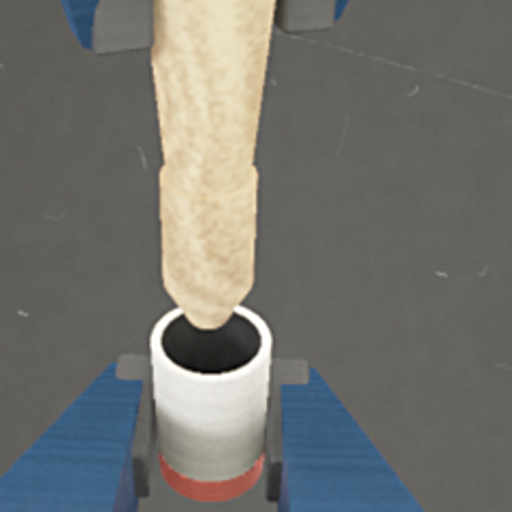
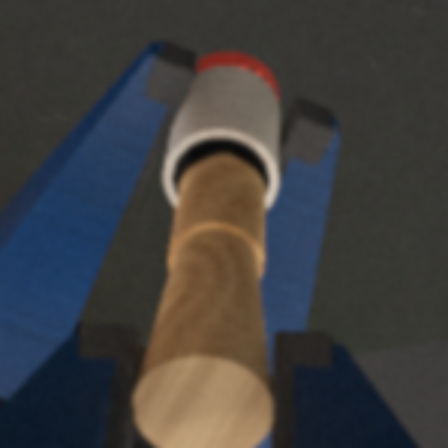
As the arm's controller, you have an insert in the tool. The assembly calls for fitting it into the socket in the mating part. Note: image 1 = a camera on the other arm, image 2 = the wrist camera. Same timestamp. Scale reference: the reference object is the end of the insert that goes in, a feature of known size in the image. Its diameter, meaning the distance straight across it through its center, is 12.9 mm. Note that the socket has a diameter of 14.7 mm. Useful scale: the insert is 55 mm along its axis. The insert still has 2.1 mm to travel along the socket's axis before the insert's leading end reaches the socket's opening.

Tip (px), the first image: (208, 316)
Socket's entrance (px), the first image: (211, 339)
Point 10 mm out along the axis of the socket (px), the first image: (211, 287)
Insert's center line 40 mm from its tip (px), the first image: (209, 69)
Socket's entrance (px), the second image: (220, 179)
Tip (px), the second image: (224, 170)
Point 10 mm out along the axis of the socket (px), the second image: (217, 214)
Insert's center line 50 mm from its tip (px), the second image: (205, 384)
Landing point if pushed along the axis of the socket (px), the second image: (225, 163)
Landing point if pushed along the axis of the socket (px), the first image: (208, 326)
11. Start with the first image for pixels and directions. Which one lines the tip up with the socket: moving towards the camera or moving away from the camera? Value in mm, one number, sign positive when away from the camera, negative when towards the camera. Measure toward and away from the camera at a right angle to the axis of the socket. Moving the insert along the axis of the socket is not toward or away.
-2.9
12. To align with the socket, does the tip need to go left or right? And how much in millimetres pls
Right, 0.5 mm
